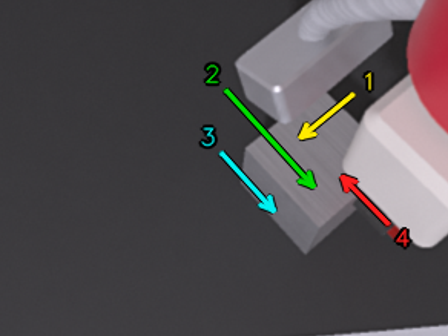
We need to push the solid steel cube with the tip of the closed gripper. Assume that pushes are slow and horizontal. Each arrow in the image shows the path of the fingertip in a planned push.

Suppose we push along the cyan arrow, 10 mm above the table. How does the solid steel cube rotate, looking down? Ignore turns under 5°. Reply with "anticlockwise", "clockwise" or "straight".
anticlockwise
